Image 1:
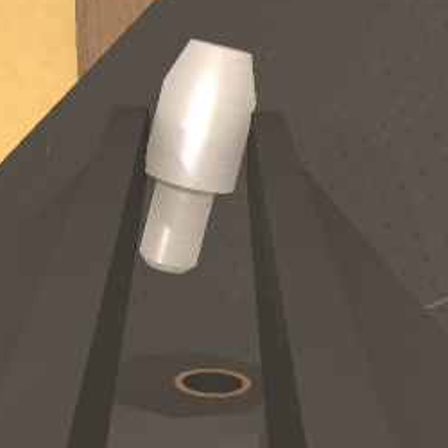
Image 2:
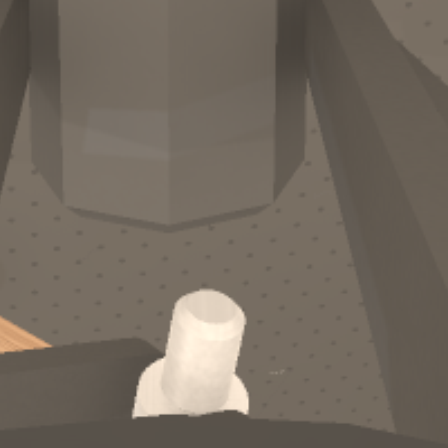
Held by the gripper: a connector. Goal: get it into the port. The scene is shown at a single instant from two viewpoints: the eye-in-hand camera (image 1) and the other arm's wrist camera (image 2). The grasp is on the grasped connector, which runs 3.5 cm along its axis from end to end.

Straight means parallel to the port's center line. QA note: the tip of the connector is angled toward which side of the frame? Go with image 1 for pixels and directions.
Left
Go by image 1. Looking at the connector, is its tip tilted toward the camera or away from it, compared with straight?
away
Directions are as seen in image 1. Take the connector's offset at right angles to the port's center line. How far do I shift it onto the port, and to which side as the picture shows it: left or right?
7.8 mm to the right
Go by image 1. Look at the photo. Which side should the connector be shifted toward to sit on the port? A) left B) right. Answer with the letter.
B
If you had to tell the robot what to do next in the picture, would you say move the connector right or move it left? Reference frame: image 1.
I'd say move it right.
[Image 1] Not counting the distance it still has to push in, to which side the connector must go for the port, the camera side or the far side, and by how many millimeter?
To the camera side, 3.4 mm.
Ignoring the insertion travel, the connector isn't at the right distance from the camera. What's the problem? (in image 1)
It's too far from the camera.
